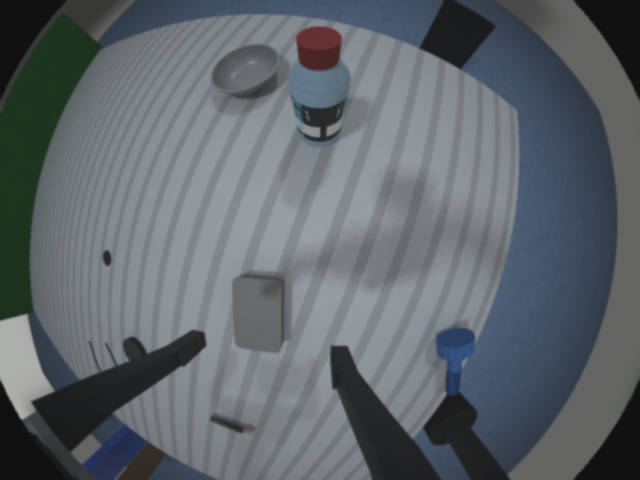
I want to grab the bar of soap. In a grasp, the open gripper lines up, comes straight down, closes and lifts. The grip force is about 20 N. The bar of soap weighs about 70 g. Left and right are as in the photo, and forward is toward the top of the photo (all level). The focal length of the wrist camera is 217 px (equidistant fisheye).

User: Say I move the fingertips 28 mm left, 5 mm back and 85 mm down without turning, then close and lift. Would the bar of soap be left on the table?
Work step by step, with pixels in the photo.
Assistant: Open fingertips: (222, 306) and (297, 313)
Their height above the table: 18 mm
Way in: clear.
The fingers overlap it by 5 mm from their tips.
Width at the pads: 49 mm
Once gripped, the pads press on it head-on.
Weight: about 70 g
Center of mass: (259, 313), 5 mm horizontally from the middle of where it's gripped
The pads can hold that.
Answer: No.

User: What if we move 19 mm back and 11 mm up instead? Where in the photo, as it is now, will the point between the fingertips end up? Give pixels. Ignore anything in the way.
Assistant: (262, 383)

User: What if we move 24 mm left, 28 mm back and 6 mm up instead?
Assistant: (230, 383)

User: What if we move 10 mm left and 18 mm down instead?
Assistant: (256, 335)

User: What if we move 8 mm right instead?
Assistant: (276, 349)

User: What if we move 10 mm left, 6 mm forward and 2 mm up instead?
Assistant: (246, 339)

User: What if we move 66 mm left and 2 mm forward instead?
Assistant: (175, 332)

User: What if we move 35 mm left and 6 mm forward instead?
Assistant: (211, 334)

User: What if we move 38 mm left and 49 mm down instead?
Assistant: (234, 317)
